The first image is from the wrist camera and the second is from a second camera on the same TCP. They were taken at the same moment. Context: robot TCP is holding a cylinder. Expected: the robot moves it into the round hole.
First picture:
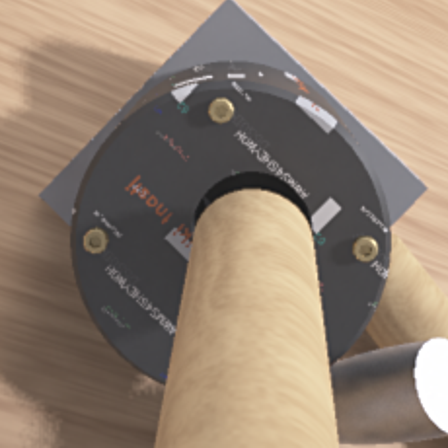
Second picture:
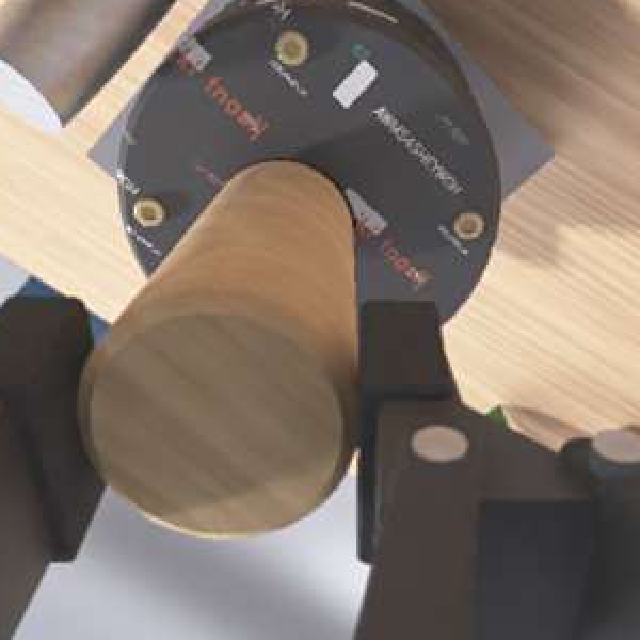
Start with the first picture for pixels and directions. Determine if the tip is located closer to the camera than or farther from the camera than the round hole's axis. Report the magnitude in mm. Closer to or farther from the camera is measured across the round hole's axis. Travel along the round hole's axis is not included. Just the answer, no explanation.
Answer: Farther, 1 mm
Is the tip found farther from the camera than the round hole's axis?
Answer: Yes
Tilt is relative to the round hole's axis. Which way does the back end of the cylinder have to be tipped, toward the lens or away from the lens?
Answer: Toward the lens
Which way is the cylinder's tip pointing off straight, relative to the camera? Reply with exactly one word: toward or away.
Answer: toward
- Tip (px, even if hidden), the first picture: (252, 241)
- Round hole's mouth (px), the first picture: (252, 232)
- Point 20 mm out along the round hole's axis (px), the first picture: (253, 262)
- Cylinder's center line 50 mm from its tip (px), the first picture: (248, 379)
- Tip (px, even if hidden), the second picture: (282, 231)
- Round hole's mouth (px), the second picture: (285, 228)
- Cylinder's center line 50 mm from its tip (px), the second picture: (260, 298)
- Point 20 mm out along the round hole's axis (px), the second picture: (276, 266)
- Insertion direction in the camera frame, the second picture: [-0.01, -0.56, 0.83]
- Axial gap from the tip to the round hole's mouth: 4 mm
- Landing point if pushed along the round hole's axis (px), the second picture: (284, 224)
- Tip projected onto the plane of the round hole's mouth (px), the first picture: (252, 236)
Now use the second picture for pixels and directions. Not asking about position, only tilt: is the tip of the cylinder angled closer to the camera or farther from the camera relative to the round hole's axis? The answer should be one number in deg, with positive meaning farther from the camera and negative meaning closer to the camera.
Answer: +10
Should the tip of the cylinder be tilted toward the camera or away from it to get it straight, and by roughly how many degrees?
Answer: Toward the camera, 10°
